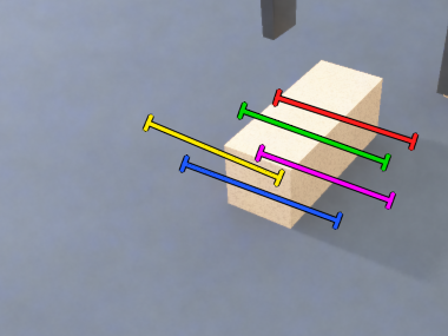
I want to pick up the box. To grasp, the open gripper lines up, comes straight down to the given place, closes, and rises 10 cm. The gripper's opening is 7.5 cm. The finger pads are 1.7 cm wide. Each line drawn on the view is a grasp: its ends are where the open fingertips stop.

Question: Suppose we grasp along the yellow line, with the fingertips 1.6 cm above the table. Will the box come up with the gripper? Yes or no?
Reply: No
